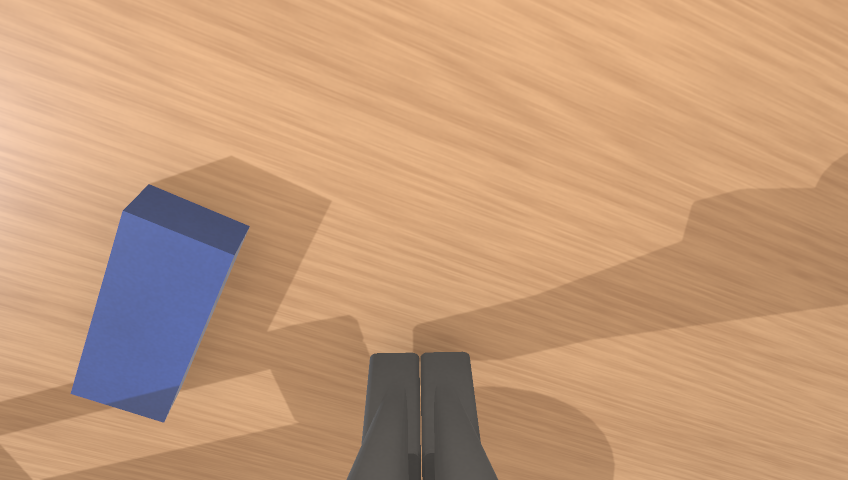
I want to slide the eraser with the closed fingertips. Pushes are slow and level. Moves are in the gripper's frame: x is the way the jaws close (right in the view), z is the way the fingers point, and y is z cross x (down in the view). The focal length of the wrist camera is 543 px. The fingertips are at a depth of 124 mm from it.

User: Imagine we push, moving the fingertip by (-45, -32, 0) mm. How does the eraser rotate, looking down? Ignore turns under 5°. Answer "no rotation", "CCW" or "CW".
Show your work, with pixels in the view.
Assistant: The push goes from (420, 370) to (191, 255).
In the view, it goes mostly left.
The center of mass is at (157, 312).
The push's line passes above the center of mass.
Pushing left, above the center of mass, turns it counterclockwise.
Answer: CCW
